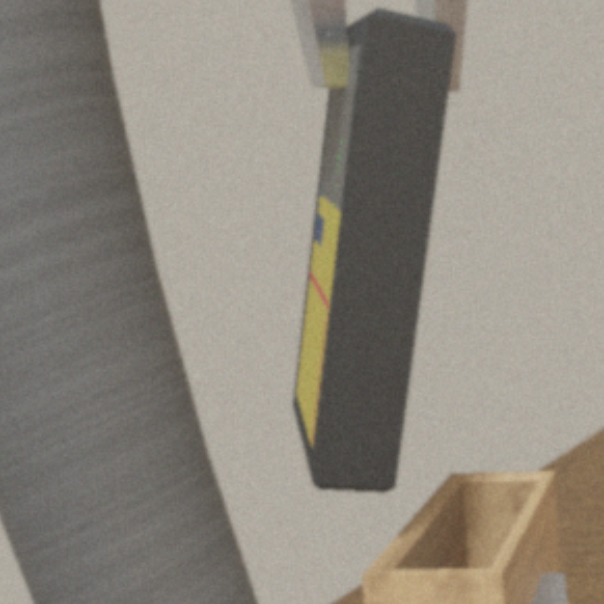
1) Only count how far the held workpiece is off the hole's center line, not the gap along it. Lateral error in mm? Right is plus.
-21.5 mm

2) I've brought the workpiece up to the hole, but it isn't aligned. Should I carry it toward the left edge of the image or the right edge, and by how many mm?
The right edge, 21.5 mm

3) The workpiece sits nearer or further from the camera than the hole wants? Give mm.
Further, 9.4 mm.

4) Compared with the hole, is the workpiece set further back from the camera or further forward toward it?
Further back

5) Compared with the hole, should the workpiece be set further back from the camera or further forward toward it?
Further forward

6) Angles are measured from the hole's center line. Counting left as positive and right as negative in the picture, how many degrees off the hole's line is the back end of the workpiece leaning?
-11°

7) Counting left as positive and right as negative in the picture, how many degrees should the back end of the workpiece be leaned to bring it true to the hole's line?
11°

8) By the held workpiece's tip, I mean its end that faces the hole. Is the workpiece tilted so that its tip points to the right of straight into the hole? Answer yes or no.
no
